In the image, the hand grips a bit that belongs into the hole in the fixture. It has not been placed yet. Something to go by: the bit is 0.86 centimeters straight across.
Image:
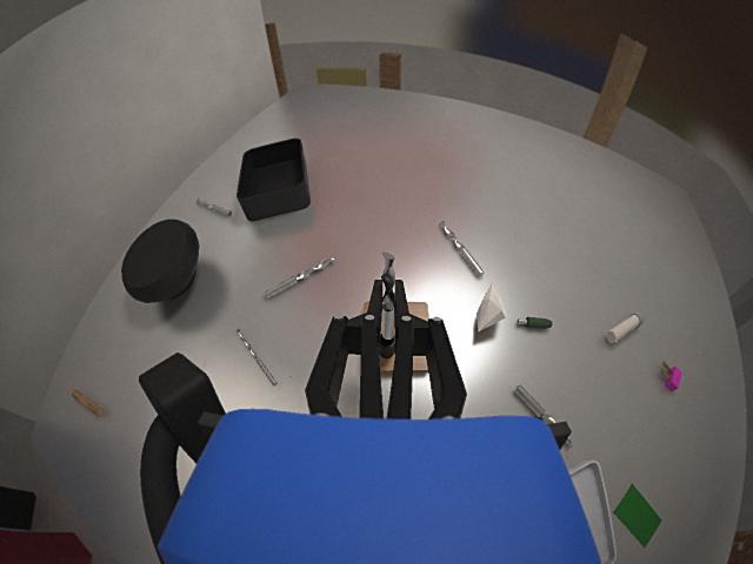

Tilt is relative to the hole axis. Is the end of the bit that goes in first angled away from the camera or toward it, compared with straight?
toward
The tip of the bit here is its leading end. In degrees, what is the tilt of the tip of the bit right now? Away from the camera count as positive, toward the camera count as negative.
-11°
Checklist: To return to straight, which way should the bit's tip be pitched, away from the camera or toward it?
The tip should be pitched 11° away from the camera.
